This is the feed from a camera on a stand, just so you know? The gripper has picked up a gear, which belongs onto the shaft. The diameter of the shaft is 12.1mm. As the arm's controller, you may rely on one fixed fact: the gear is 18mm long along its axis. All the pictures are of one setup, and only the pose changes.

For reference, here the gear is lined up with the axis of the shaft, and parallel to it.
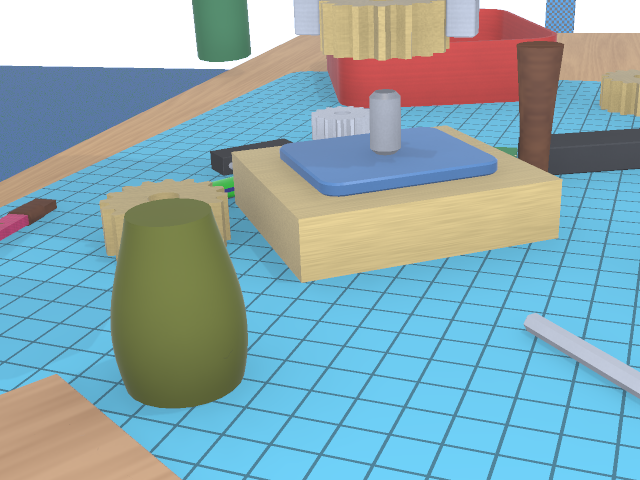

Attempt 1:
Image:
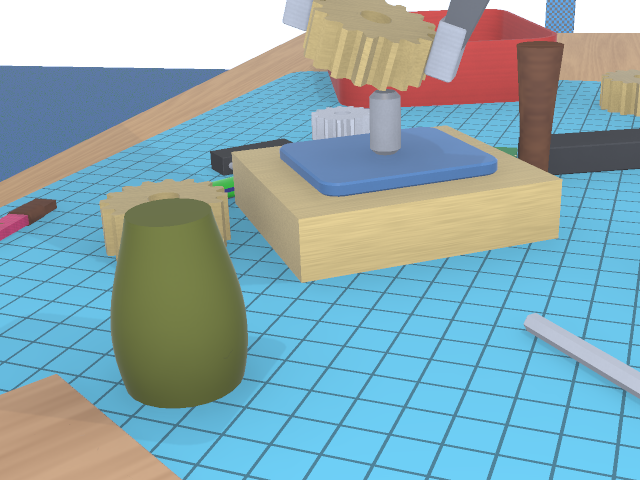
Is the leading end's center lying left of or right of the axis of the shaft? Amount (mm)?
7.9 mm left
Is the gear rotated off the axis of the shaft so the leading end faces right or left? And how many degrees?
15° left
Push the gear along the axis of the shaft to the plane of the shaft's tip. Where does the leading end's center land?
x=364, y=90
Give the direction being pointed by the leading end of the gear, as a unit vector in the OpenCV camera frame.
[-0.22, 0.82, 0.54]
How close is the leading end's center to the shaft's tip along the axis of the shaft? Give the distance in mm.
10.5 mm

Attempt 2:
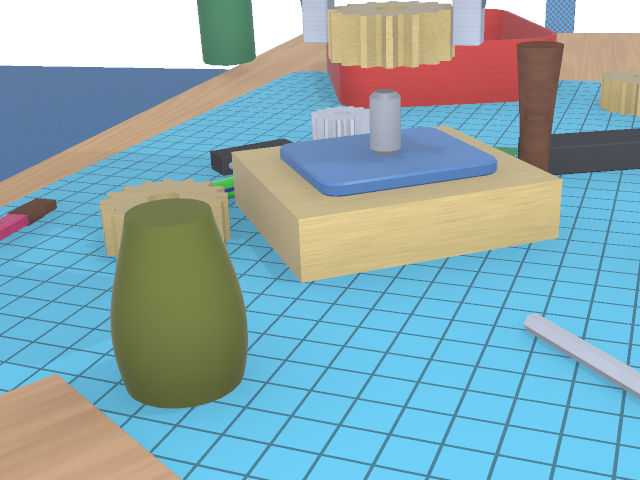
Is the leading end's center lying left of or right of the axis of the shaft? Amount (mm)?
2.6 mm right
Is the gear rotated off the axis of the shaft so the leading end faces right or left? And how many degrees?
0°
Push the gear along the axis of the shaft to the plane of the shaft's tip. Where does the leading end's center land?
x=391, y=88
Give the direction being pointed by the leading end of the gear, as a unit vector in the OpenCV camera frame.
[0.04, 0.93, 0.36]
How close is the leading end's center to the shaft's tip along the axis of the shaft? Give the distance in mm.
12.0 mm

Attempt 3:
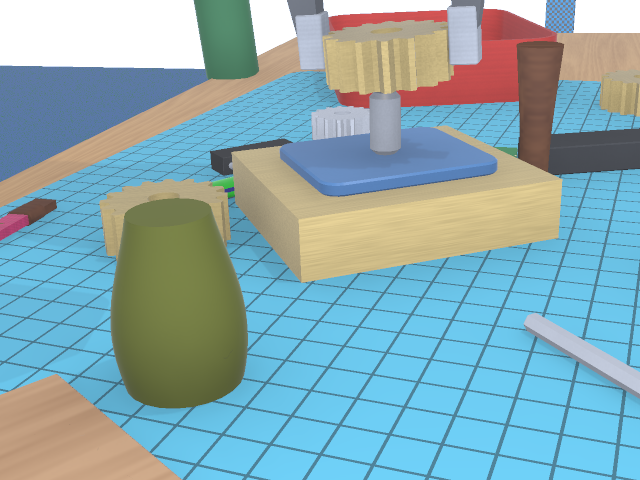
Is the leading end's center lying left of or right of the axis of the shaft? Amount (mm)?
1.9 mm right
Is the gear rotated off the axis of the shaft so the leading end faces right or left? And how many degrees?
4° right
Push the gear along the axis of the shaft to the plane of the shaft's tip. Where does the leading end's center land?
x=389, y=91
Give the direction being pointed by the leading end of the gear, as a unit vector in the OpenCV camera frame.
[0.10, 0.92, 0.37]
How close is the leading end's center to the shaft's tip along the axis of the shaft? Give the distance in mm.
4.6 mm

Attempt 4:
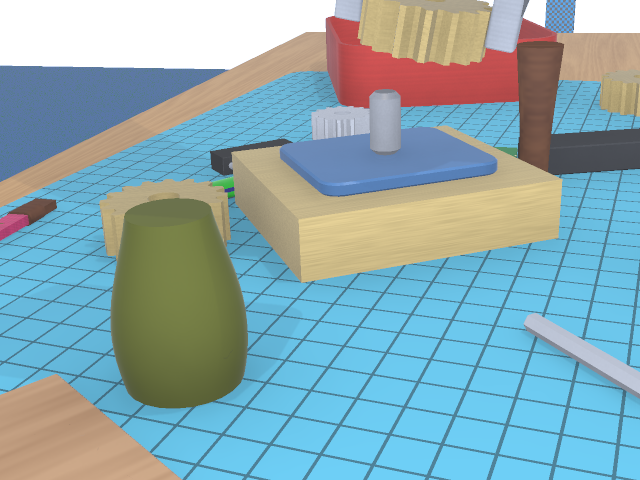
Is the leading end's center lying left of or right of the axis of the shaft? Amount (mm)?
13.6 mm right
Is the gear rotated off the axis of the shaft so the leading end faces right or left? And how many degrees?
10° left
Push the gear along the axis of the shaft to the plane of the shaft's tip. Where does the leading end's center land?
x=420, y=89
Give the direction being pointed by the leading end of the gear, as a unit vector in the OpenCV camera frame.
[-0.13, 0.89, 0.44]
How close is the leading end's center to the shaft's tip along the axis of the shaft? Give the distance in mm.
16.0 mm

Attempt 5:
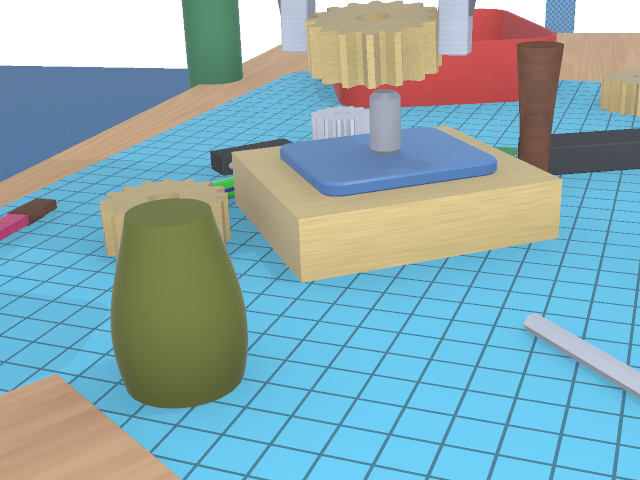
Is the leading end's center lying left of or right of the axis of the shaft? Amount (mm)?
3.6 mm left
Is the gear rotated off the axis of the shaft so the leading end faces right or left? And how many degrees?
2° right
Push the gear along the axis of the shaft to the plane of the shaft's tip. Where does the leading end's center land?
x=375, y=99
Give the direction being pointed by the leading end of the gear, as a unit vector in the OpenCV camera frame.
[0.07, 0.88, 0.47]
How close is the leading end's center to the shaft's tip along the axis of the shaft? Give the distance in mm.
11.7 mm

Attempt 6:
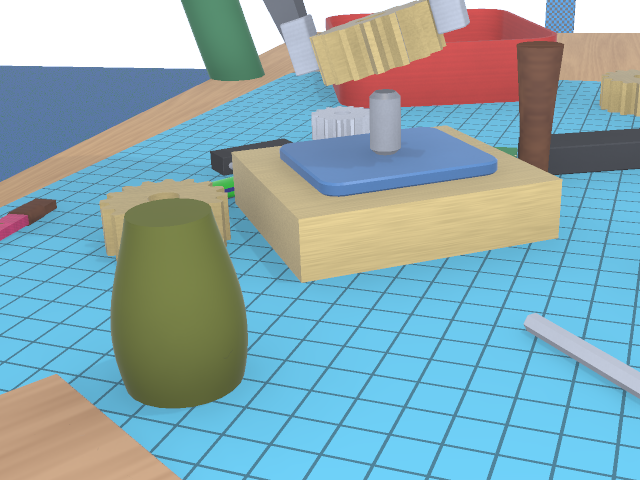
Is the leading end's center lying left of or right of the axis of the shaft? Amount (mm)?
0.0 mm
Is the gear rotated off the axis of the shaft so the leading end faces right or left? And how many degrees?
16° right
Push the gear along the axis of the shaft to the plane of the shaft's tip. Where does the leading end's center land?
x=384, y=91
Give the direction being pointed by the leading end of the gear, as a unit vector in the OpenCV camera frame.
[0.31, 0.91, 0.26]
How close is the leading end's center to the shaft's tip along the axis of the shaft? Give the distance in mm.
10.0 mm
